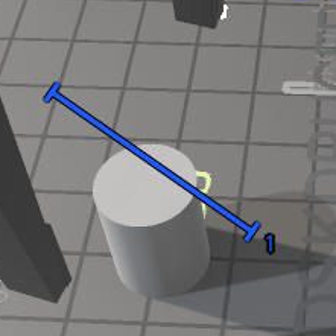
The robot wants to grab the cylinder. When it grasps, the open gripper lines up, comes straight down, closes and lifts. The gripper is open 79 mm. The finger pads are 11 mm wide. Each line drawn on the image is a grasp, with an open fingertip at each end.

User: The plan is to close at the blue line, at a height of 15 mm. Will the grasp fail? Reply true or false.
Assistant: true
